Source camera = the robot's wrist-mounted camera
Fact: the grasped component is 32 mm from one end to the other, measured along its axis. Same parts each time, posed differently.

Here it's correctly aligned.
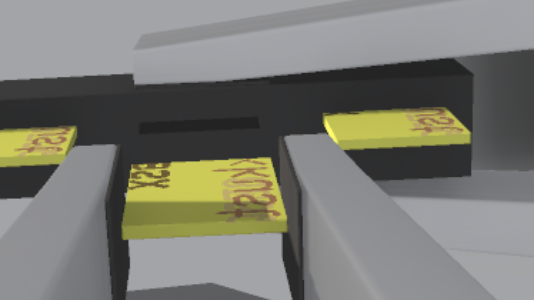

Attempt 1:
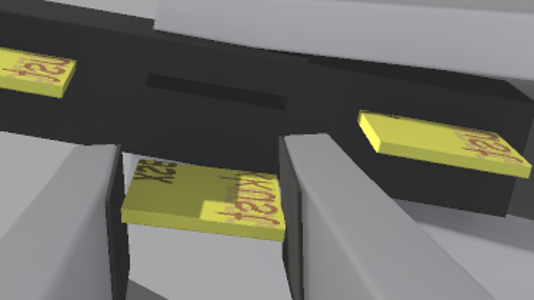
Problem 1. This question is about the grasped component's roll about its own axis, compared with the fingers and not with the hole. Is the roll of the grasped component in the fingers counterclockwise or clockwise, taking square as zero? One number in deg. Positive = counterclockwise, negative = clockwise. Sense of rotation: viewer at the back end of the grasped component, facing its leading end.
-9.2
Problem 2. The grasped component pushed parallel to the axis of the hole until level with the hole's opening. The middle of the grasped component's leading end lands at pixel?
(206, 171)

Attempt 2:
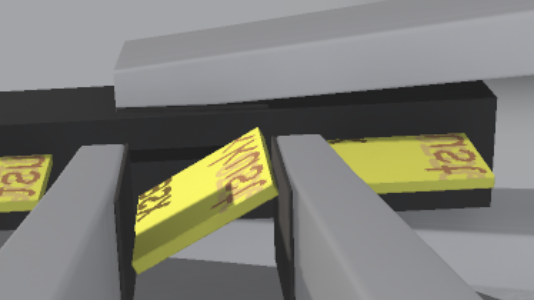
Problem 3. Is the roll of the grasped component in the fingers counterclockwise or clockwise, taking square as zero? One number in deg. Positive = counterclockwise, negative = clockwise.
28.3
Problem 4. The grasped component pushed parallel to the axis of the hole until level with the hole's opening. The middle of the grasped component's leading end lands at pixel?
(200, 155)

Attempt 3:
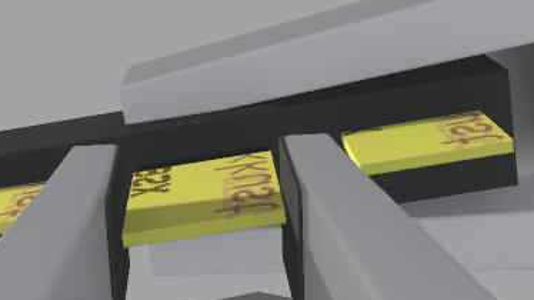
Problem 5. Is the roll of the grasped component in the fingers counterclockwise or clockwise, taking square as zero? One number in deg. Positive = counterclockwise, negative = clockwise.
6.7
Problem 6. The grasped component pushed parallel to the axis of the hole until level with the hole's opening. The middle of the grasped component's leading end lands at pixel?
(202, 162)

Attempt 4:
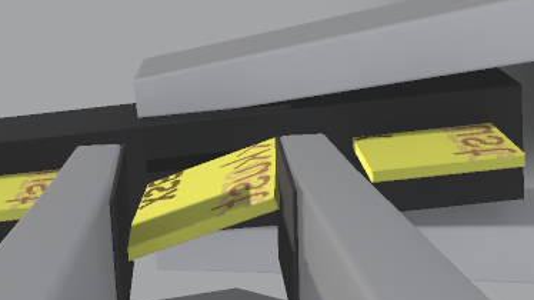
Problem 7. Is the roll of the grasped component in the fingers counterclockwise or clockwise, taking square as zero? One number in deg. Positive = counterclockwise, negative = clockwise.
19.2
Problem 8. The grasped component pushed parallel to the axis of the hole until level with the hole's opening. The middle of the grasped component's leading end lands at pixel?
(213, 159)

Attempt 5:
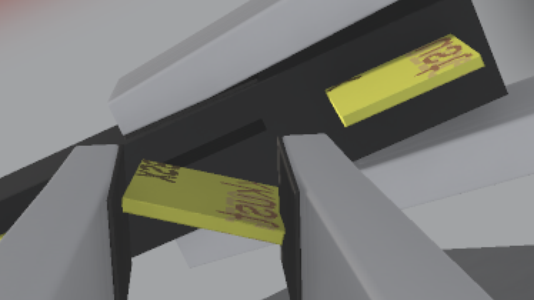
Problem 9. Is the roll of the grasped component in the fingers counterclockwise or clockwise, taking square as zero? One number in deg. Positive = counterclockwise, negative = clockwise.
-14.3
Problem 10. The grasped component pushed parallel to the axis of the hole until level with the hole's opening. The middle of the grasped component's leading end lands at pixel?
(207, 160)

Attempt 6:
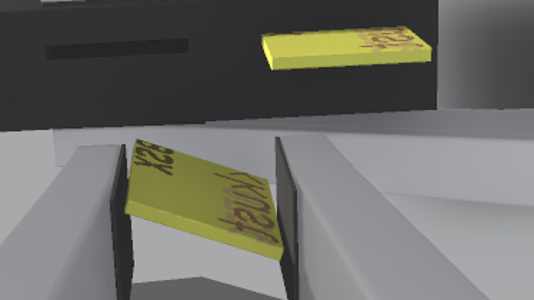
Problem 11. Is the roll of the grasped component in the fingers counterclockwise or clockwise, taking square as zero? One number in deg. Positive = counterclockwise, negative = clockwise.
-21.2
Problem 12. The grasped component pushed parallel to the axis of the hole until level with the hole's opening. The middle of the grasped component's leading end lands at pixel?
(200, 162)
